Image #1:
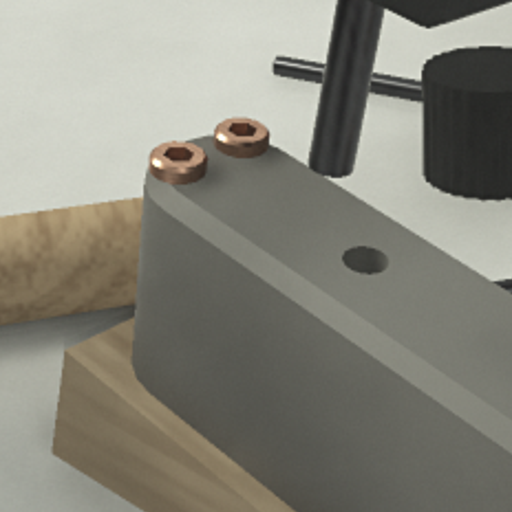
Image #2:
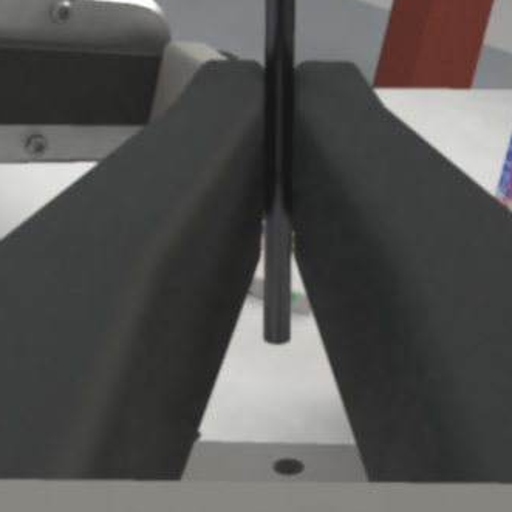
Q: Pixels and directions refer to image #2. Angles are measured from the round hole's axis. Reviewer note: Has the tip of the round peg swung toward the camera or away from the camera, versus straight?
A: The tip has swung 3.7° away from the camera.

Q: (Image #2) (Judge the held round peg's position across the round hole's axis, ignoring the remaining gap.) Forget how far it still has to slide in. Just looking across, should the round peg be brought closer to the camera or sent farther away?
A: closer

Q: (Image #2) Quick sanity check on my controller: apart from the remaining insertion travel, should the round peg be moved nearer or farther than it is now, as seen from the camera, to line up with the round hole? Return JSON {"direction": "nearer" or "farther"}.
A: {"direction": "nearer"}

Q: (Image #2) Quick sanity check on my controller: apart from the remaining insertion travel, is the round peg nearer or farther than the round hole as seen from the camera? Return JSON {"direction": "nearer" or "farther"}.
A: {"direction": "farther"}

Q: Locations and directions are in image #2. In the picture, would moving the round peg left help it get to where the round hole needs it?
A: No
